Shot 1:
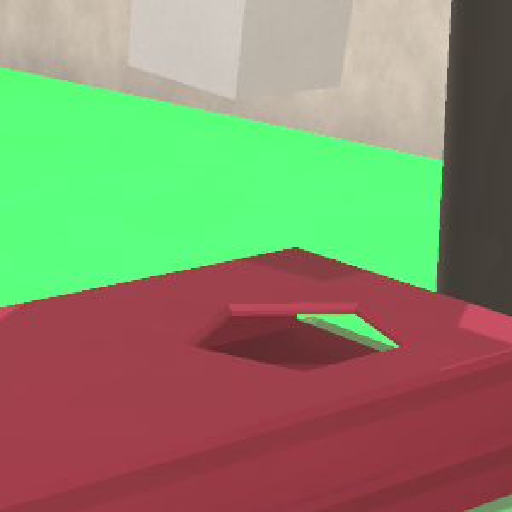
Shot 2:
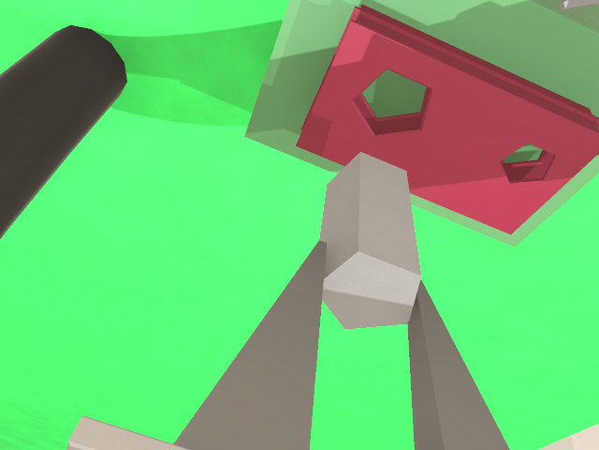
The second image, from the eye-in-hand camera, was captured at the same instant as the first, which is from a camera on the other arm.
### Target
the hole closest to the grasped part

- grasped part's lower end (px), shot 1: (234,65)
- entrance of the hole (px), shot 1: (297,331)
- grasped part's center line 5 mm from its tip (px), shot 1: (237,37)
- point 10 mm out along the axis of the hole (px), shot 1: (298,278)
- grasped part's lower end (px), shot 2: (368,188)
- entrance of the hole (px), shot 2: (392,106)
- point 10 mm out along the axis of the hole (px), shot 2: (391,117)
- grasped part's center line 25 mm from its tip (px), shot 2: (368,217)
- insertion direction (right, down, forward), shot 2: [0.18, -0.70, 0.69]
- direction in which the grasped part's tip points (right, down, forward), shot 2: [0.12, -0.57, 0.81]
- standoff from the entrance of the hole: 45.3 mm
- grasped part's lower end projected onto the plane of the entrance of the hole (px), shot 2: (374,135)
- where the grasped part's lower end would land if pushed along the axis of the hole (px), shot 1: (235,305)
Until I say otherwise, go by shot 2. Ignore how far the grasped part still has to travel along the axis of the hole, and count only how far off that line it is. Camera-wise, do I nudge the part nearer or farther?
nearer
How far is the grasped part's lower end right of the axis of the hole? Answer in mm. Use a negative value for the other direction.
-7.8
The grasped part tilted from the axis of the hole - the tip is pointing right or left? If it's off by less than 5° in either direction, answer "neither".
neither
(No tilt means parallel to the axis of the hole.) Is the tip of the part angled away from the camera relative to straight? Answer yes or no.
yes
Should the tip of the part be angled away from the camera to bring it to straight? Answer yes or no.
no
